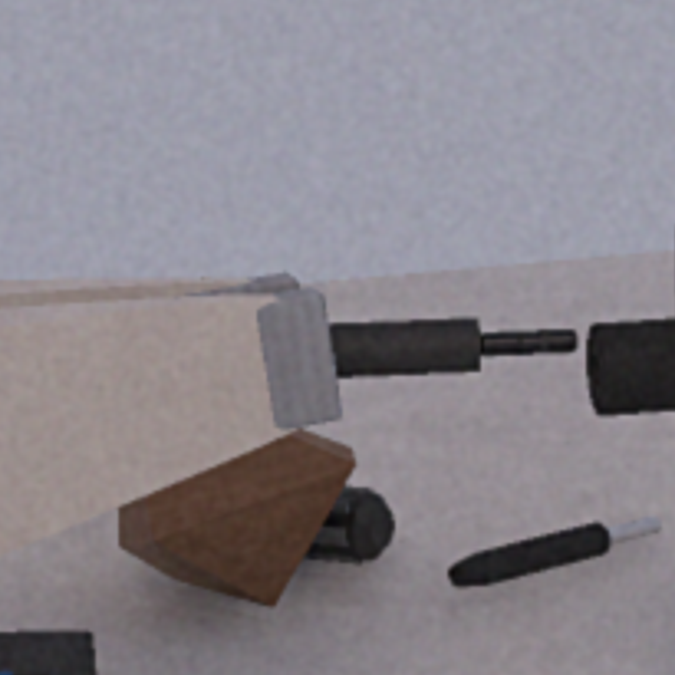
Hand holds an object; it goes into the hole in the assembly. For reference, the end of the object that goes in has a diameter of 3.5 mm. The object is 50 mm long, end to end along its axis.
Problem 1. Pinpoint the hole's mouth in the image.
(596, 370)

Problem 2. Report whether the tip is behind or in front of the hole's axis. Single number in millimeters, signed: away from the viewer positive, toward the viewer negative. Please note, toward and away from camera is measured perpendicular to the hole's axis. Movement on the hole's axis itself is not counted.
3

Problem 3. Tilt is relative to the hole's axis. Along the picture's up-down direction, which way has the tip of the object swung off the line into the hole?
Downward

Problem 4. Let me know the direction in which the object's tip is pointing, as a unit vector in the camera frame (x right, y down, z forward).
[1.00, -0.05, 0.08]

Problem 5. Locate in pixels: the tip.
(576, 340)

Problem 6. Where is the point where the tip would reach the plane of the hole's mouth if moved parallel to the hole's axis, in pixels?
(589, 339)

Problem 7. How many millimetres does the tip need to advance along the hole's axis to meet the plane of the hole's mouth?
2 mm

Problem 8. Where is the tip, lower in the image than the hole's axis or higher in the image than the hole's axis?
Higher

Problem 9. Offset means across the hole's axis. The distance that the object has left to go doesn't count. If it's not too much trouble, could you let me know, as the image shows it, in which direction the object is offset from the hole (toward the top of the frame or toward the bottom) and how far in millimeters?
Toward the top of the frame, 4 mm
